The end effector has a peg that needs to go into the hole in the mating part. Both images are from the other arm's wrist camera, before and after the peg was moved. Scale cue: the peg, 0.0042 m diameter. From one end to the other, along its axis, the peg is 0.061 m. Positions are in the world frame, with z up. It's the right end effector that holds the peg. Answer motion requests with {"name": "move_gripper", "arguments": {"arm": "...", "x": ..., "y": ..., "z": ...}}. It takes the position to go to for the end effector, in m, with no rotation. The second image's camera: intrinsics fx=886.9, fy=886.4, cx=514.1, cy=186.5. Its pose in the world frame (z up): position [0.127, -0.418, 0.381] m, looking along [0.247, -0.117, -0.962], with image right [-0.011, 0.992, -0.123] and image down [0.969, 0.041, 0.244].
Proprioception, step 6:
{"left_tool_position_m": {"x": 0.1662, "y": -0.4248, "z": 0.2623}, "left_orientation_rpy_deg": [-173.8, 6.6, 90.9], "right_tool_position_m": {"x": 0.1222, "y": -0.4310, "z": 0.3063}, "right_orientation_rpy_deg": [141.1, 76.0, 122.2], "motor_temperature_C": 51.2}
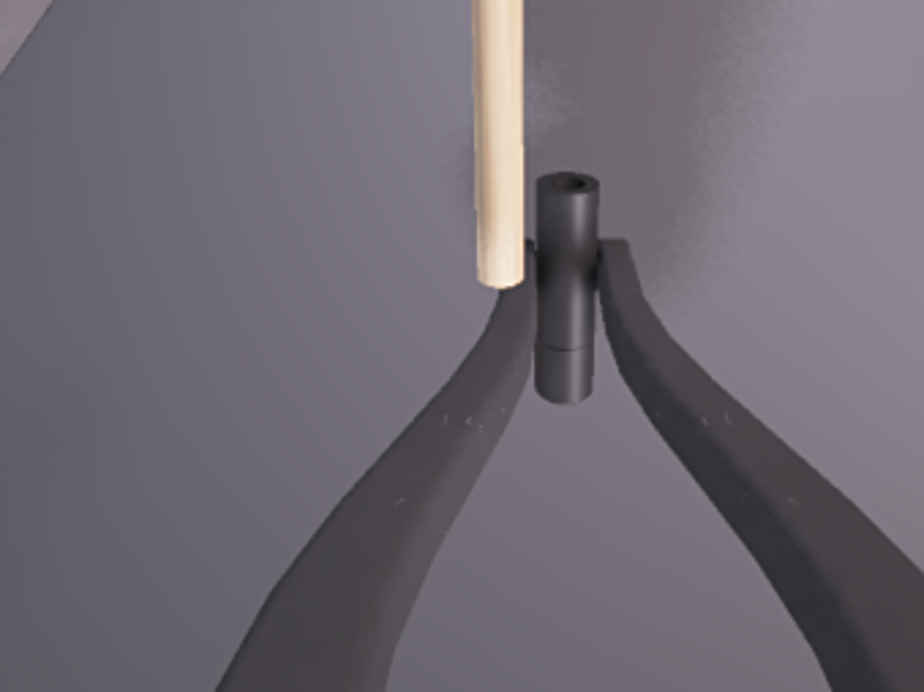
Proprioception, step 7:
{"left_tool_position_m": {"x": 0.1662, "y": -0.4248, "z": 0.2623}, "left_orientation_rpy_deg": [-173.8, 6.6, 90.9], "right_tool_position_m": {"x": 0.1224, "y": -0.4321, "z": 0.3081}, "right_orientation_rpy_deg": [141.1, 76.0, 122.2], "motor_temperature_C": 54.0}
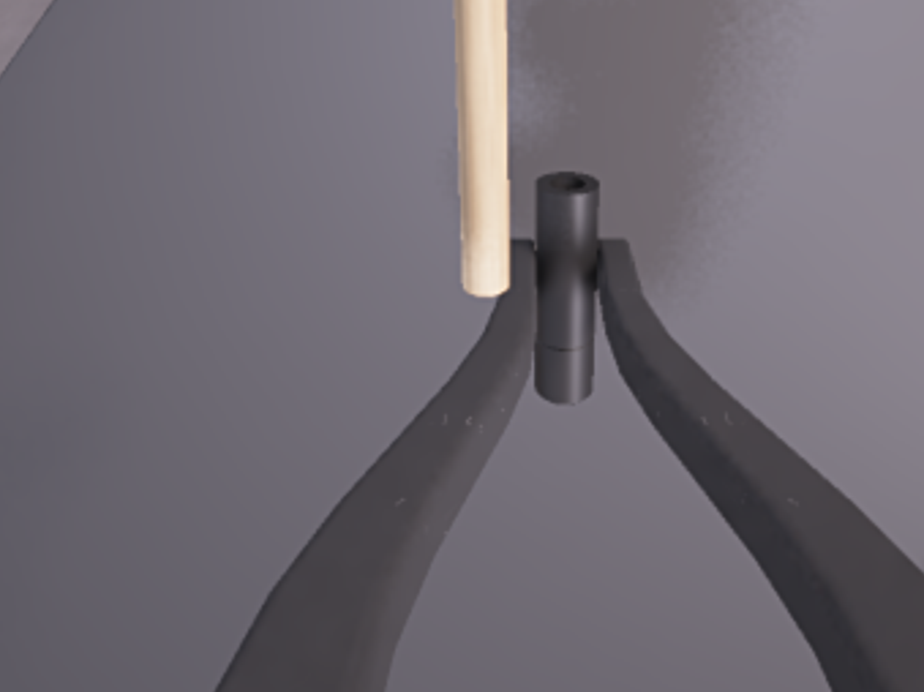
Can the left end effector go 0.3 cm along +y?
{"name": "move_gripper", "arguments": {"arm": "left", "x": 0.1662, "y": -0.4218, "z": 0.2623}}
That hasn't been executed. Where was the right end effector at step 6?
{"x": 0.1222, "y": -0.4310, "z": 0.3063}
